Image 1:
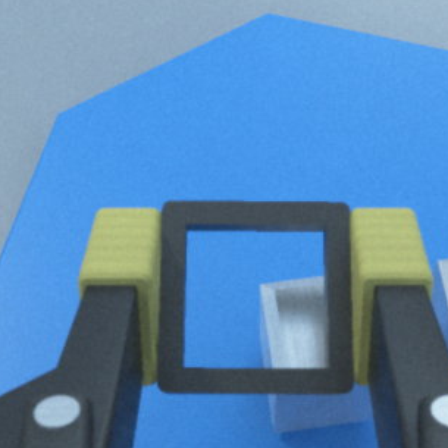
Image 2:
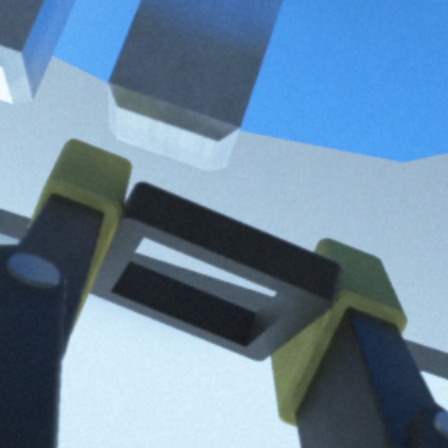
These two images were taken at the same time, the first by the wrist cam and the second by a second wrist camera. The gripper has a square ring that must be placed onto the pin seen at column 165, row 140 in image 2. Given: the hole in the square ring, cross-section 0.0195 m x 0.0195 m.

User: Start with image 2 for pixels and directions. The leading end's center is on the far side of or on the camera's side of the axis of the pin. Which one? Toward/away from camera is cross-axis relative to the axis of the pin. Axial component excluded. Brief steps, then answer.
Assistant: Image 2: leading end at (210, 260), pin at (165, 140)
Image 1: leading end at (255, 299), pin at (324, 324)
Let g be the gap along the axis, d the offset away from image 2's camera, and s the offset to the right in image 2
s ≈ 10.5 mm
In image 2 it looks 12.2 mm out along the axis: 0.95 g + 0.3 d - 0.01 s = 12.2
In image 1 it looks 1.6 mm out along the axis: 0.33 g + 0.9 d - 0.3 s = 1.6
Solving: g = 12.8 mm, d = 0.6 mm
=> Far side
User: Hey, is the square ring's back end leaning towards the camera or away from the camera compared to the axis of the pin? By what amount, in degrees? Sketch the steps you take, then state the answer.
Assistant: If it were straight, the square ring would be seen about 78° from end-on
It's seen about 65° from end-on
Its back end leans 78 - 65 = 13° towards the camera, so its leading end points away from the camera
=> Towards, 13°
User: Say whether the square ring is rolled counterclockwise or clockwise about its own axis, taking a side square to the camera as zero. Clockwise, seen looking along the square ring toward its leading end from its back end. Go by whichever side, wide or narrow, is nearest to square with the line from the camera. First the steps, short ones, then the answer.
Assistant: Across its leading end, its midline runs from (114, 220) to (304, 299)
Square to the camera, that would run from (112, 227) to (309, 293)
So it's rolled about 10° clockwise
=> Clockwise
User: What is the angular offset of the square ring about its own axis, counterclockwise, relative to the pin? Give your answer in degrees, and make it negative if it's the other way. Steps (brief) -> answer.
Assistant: Across its leading end, its midline runs from (114, 220) to (304, 299)
Matched to the pin, that would run from (112, 226) to (309, 294)
So it's rolled about 8° clockwise
=> -8
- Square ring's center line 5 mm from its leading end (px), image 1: (256, 294)
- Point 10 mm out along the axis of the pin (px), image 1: (328, 302)
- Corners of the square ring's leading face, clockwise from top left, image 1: (164, 208), (345, 209), (349, 395), (159, 394)
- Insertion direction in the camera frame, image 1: [0.00, 0.46, 0.89]
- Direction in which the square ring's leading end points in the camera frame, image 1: [-0.03, 0.25, 0.97]
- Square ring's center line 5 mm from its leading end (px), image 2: (199, 295)
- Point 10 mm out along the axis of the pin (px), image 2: (139, 211)
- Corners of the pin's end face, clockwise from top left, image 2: (117, 107), (218, 141), (209, 171), (117, 139)
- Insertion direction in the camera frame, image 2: [0.31, -0.88, 0.36]
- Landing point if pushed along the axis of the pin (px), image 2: (240, 168)
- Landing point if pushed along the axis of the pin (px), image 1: (255, 328)
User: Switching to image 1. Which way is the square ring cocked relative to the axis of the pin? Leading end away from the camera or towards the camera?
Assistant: Away
